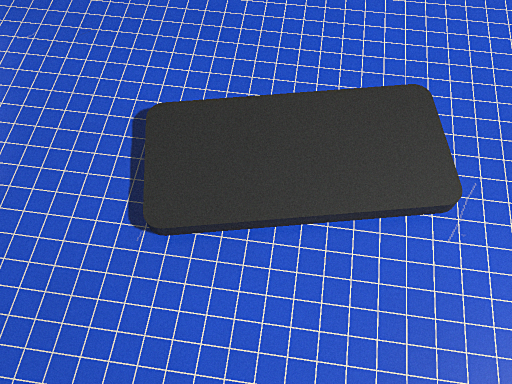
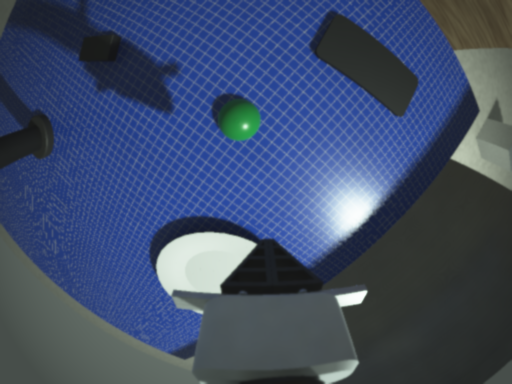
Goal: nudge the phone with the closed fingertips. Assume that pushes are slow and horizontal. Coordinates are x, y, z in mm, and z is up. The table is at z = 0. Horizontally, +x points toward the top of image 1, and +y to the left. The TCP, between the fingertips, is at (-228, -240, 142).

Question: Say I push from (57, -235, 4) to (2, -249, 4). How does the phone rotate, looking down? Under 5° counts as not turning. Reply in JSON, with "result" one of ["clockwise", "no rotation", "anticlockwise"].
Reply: {"result": "anticlockwise"}
